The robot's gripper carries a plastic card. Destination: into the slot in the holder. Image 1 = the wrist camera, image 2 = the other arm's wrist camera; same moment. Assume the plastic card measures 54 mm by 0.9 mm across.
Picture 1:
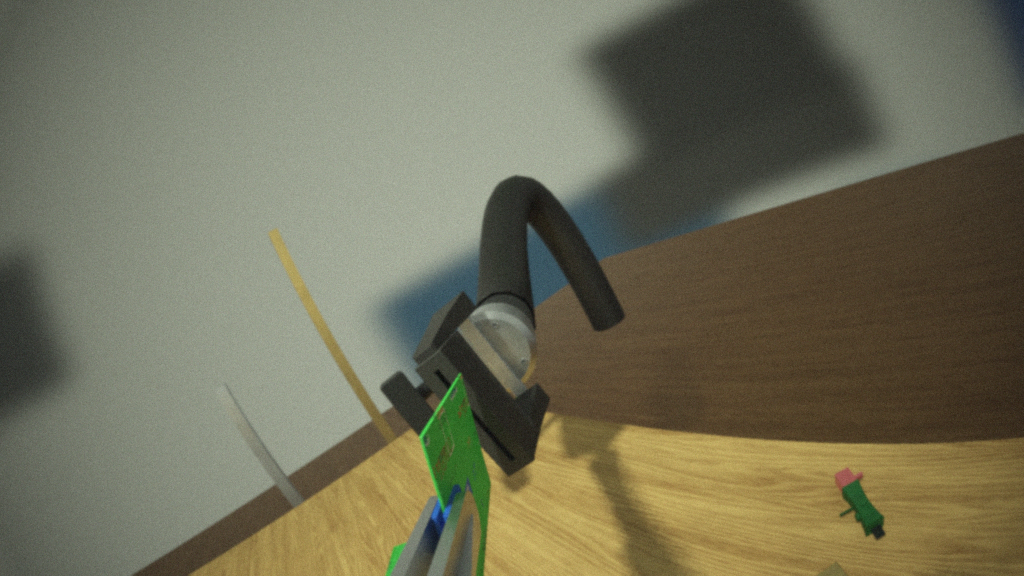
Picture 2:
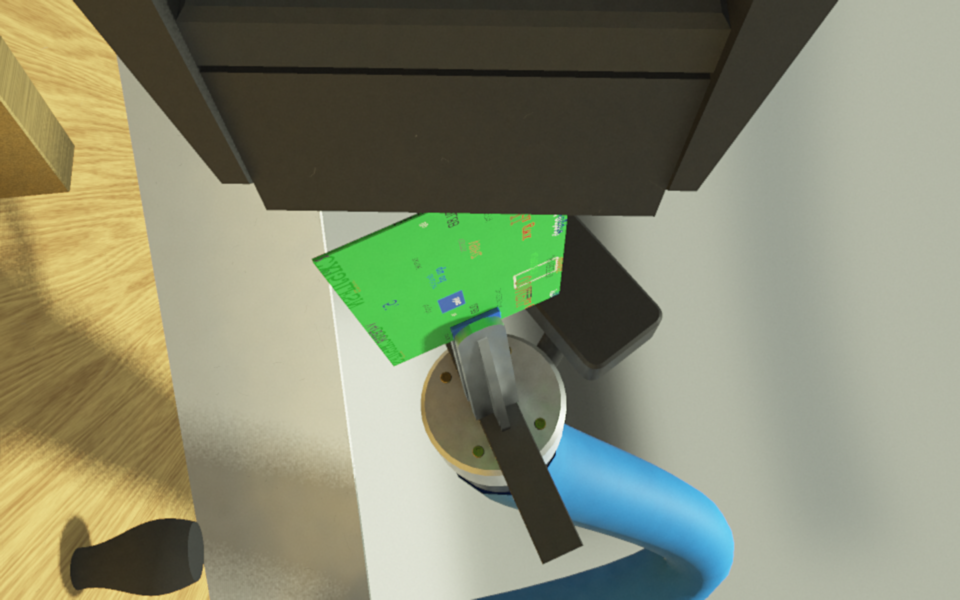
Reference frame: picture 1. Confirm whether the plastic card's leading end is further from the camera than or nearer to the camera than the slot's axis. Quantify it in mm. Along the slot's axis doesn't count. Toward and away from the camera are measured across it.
3.4 mm further
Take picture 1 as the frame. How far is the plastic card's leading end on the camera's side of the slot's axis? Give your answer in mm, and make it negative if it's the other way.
-3.4
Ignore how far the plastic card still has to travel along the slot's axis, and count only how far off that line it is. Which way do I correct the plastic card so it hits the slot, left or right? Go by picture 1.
left
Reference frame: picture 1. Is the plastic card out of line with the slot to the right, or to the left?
right
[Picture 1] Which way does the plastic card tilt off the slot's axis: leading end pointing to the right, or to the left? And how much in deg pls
1° left
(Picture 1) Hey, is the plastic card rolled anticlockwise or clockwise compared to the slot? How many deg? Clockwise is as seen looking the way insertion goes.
25° clockwise
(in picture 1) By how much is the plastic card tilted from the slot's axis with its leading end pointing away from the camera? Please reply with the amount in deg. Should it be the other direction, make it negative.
+8
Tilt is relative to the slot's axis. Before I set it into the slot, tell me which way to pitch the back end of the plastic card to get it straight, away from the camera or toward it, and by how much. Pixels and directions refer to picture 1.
Away from the camera by 8°
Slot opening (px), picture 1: [475, 417]
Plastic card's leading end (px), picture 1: [475, 430]
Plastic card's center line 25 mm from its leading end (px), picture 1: [470, 450]
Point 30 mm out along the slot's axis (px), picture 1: [465, 447]
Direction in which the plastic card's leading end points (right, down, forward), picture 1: [-0.01, 0.03, 1.00]
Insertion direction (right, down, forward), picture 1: [0.04, -0.10, 0.99]
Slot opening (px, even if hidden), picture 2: [461, 177]
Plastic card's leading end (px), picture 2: [444, 203]
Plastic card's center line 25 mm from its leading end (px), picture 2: [456, 252]
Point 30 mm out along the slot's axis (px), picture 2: [464, 256]
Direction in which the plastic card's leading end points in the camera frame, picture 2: [-0.07, -0.31, -0.95]
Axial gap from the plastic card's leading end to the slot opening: 6.1 mm
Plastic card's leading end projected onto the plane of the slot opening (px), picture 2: [442, 185]
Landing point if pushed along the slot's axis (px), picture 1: [477, 424]
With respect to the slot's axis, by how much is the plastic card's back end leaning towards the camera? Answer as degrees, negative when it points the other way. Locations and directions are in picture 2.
-7
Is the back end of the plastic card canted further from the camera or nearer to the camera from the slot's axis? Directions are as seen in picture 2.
Further
